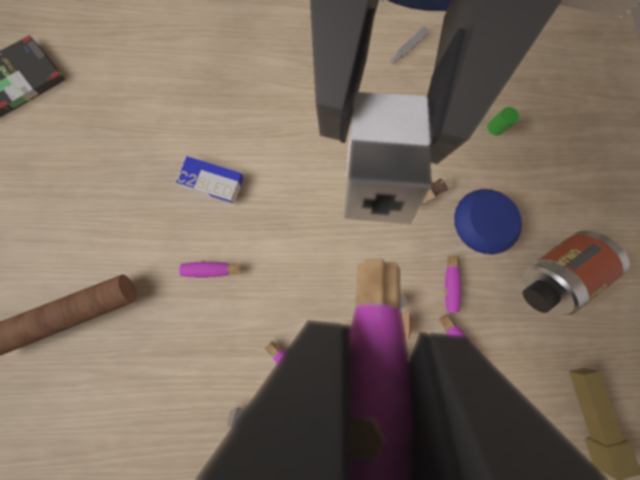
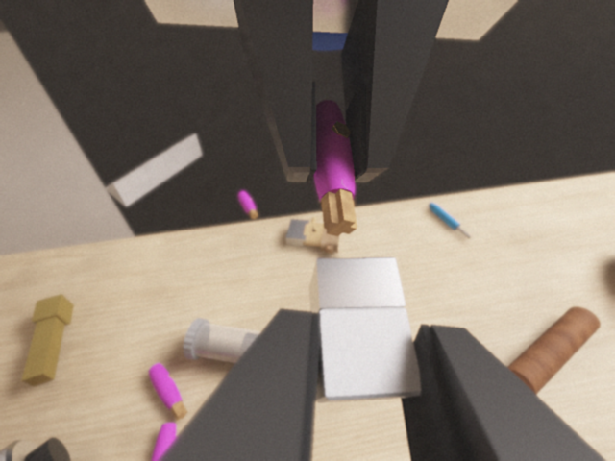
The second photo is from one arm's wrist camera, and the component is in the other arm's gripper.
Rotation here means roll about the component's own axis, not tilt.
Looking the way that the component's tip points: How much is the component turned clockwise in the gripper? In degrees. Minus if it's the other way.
-25
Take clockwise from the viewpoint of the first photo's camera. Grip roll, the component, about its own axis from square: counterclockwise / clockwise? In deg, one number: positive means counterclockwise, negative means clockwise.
+25
